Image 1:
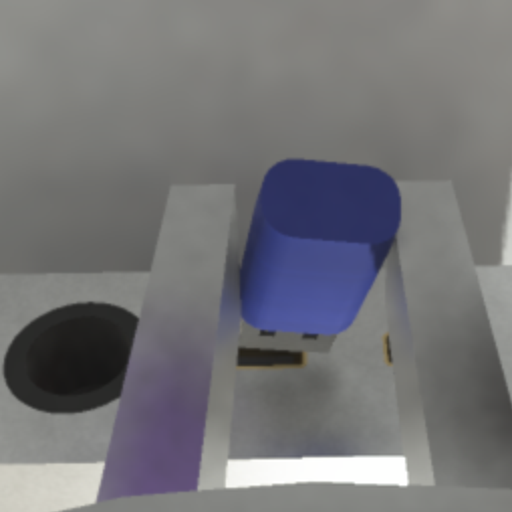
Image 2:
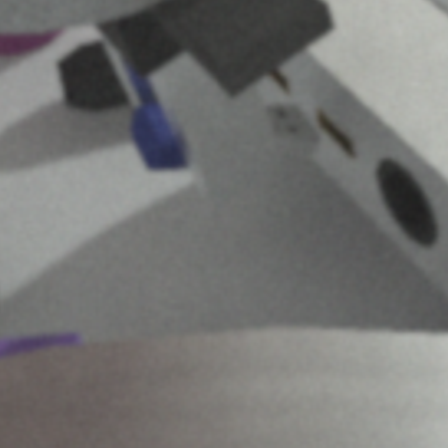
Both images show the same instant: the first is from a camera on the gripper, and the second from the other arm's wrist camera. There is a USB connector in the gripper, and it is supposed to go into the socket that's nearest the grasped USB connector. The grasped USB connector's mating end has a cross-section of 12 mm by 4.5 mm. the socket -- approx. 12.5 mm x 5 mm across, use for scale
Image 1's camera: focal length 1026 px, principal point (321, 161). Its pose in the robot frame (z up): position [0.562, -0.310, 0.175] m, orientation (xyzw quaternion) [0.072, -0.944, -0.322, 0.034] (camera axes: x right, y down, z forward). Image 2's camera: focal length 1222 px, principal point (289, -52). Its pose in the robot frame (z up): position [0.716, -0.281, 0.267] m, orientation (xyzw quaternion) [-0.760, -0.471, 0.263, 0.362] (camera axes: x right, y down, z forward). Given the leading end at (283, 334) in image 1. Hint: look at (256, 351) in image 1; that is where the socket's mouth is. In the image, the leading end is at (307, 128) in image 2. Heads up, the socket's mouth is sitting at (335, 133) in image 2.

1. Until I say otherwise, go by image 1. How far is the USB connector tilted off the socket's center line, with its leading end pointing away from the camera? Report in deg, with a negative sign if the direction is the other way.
22.4
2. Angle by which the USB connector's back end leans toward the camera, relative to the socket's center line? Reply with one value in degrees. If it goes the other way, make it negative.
22.4
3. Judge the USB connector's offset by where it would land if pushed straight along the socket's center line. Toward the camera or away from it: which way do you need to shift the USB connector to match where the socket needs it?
Away
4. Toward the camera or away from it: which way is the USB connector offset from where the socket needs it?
Toward
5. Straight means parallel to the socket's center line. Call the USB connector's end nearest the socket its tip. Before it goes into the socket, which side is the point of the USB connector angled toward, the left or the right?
It's angled toward the left.
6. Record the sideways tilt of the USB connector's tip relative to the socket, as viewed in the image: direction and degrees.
Left, 8.0°
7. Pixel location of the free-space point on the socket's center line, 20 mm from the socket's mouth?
(248, 238)
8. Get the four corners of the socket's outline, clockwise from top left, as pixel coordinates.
(210, 338), (303, 336), (303, 365), (207, 367)
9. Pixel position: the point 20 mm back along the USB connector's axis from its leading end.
(306, 269)
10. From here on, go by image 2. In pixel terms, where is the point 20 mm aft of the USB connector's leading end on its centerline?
(221, 133)
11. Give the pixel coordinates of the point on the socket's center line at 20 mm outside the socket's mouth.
(255, 177)
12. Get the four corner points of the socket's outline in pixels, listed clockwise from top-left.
(317, 107), (353, 142), (353, 159), (318, 124)
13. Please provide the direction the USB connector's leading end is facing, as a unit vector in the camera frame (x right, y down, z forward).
[0.87, 0.03, 0.49]
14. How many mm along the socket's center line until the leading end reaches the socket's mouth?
4.6 mm
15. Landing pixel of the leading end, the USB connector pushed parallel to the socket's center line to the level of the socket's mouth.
(325, 119)
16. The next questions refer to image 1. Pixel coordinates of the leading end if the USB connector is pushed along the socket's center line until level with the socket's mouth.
(284, 358)
